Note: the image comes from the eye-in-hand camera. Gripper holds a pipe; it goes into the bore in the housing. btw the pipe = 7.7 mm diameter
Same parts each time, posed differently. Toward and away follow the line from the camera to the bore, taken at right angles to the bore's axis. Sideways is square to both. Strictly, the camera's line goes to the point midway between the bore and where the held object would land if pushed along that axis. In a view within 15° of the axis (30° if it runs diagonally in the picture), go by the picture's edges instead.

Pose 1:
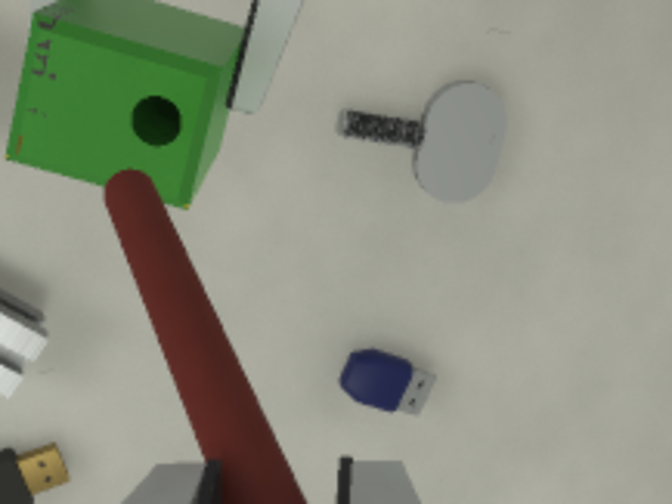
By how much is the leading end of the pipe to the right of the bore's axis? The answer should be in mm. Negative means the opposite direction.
0.0
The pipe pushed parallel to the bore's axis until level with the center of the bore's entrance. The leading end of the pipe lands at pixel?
[158, 153]

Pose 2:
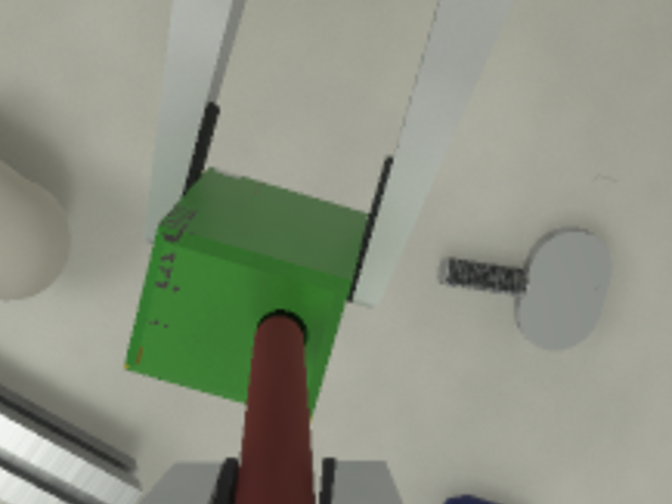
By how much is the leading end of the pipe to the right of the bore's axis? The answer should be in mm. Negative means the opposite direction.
-0.1
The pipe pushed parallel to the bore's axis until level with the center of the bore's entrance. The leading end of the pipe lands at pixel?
[281, 335]
